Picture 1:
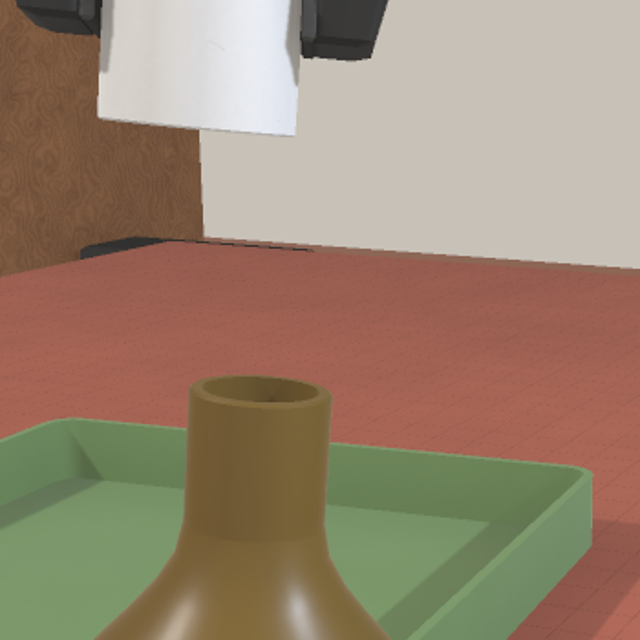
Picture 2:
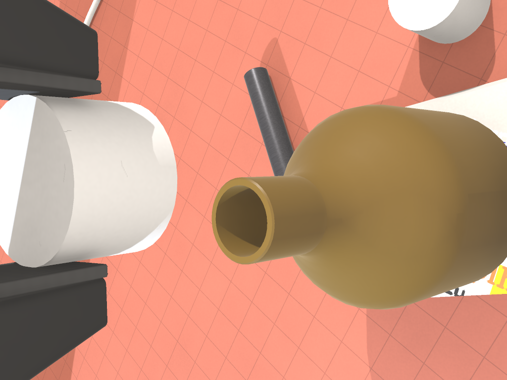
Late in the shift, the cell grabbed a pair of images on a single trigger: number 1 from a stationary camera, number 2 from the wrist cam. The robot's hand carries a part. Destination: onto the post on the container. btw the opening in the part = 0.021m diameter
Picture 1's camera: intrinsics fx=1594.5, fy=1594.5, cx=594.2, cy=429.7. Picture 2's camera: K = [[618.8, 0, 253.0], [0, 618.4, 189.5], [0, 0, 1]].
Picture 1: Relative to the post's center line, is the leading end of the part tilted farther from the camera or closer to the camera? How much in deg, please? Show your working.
If it were straight, the part would be seen about 86° from end-on
It's seen about 89° from end-on
Its back end leans 89 - 86 = 3° farther from the camera, so its leading end points closer to the camera
=> closer, 3°

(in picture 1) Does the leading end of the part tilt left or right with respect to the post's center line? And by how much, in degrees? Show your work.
Leading end at [197, 127]
10 mm back along its center line: [201, 52]
If it were straight, that would be at [200, 52]
The difference has a component of 0.8 px right
At about 7.74 px/mm, that's 0.8 / 7.74 = 0.1 mm
Its back end leans asin(0.1 / 10) = 1° that way, so its leading end points left
=> left, 1°

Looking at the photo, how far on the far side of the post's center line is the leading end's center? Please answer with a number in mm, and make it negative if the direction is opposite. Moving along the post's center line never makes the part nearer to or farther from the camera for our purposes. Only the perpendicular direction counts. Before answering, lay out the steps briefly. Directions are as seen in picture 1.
Picture 1: leading end at [197, 127], post at [261, 389]
Picture 2: leading end at [127, 177], post at [240, 221]
Let g be the gap along the axis, d the offset away from picture 1's camera, and s the offset to the right in picture 1
s ≈ -10.0 mm
In picture 1 it looks 34.7 mm out along the axis: 0.98 g + 0.22 d = 34.7
In picture 2 it looks 18.7 mm out along the axis: 0.7 g - 0.71 d + 0.04 s = 18.7
Solving: g = 33.9 mm, d = 6.6 mm
=> +6.6

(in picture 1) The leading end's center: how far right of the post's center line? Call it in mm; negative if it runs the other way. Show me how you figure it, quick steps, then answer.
Leading end at [197, 127], post at [261, 389]
Gap along the axis ≈ 34.1 mm
Pushed straight on, it lands at [187, 375]
Its miss has a component of 74.2 px left
Scale that way ≈ 7.43 px/mm
Offset = 74.2 / 7.43 = 10.0 mm
=> -10.0

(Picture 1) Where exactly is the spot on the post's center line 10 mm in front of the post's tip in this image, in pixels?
[265, 317]

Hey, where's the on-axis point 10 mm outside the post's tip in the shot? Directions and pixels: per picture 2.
[207, 224]

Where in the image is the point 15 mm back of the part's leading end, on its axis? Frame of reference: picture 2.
[50, 180]

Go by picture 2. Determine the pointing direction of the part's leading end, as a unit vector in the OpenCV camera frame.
[0.65, -0.05, 0.76]

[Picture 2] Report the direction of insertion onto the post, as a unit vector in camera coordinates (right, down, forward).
[0.68, -0.04, 0.73]

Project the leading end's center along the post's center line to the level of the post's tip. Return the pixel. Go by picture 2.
[260, 173]

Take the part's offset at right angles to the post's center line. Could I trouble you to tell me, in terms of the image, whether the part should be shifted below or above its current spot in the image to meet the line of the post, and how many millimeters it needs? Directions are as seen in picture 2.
Below, 10.0 mm

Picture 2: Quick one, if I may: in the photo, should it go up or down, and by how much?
Down, 10.0 mm
